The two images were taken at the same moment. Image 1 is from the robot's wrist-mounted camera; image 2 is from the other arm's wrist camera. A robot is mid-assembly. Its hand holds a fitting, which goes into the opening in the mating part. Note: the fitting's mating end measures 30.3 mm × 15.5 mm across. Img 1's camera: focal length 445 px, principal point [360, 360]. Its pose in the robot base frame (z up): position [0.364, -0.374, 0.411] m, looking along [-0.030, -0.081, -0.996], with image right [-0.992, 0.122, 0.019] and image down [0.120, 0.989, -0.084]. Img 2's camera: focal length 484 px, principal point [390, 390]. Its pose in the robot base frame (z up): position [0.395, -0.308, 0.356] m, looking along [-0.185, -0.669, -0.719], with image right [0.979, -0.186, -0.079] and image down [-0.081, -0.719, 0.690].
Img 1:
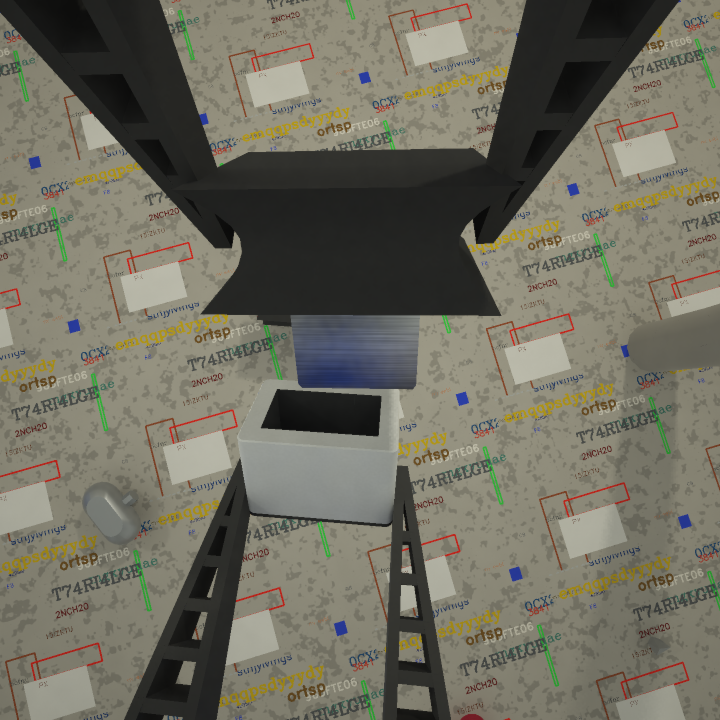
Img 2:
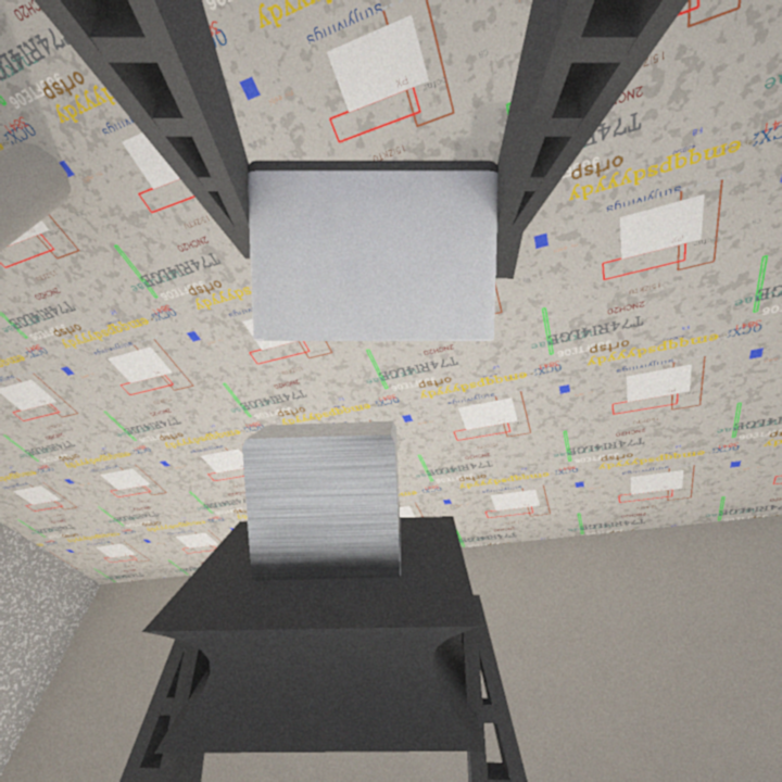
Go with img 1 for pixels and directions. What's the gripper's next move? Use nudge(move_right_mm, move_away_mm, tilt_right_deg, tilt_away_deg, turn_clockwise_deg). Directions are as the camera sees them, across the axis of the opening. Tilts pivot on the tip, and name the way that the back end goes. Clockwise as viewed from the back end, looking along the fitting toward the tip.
nudge(-10.0, 7.2, 2, 0, 2)
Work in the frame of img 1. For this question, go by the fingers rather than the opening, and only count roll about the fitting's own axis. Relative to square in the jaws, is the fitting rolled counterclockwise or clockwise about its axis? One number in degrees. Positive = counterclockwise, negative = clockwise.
-2.4
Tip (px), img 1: [358, 372]
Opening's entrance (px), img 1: [324, 411]
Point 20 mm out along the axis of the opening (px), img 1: [322, 355]
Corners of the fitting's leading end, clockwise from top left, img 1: [310, 358], [410, 359], [412, 389], [301, 387]
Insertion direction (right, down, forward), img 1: [-0.02, 0.85, 0.53]
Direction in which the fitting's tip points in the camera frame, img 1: [0.02, 0.85, 0.53]
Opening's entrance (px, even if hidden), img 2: [375, 339]
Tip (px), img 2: [324, 429]
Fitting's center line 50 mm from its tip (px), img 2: [336, 648]
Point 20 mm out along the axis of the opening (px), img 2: [376, 429]
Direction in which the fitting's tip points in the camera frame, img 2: [-0.04, -0.99, -0.12]
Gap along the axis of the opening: 18.8 mm
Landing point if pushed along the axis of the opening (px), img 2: [322, 340]
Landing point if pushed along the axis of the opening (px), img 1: [357, 426]
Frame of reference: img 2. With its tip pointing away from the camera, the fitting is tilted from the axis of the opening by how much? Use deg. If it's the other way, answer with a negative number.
+0.3
